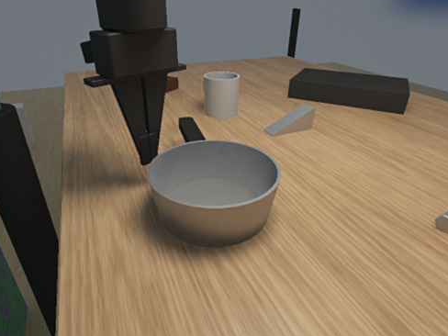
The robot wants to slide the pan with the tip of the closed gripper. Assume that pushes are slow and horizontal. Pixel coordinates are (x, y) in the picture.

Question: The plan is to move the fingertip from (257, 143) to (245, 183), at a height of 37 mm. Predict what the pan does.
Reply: It slides, and turns clockwise by about 35° (seen from above).
